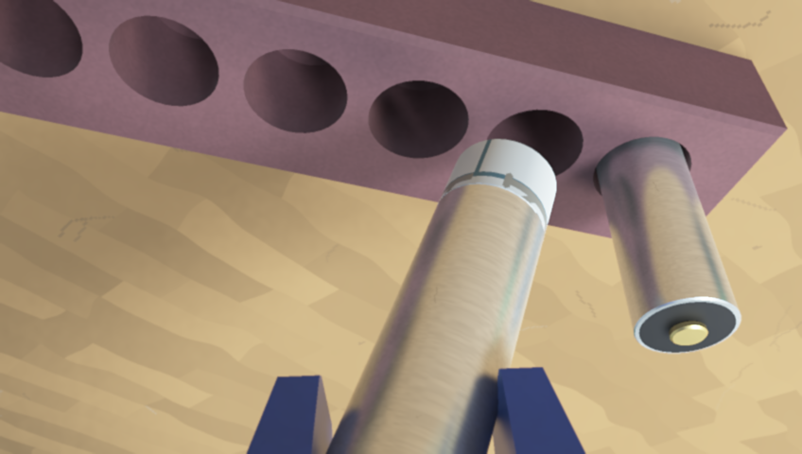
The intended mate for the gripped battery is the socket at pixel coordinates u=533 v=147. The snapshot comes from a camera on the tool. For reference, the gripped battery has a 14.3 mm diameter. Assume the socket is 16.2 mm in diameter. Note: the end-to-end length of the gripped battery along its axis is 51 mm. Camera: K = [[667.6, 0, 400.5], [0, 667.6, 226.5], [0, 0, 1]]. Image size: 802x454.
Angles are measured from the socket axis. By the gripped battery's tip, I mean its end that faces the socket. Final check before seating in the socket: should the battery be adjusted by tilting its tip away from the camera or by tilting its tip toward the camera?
It should be adjusted by tilting its tip 9.0° toward the camera.
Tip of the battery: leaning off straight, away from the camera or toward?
Away
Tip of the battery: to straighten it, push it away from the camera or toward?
Toward
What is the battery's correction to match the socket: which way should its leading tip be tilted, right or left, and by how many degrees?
Left, 15.2 degrees
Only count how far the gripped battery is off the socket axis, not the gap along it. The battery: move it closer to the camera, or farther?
Farther
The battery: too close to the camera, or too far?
Too close
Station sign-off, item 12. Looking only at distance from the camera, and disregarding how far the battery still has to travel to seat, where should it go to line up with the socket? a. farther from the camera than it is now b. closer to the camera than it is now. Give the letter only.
a
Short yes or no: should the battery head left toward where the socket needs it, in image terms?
No
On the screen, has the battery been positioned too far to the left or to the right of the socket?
It has been positioned too far to the left.
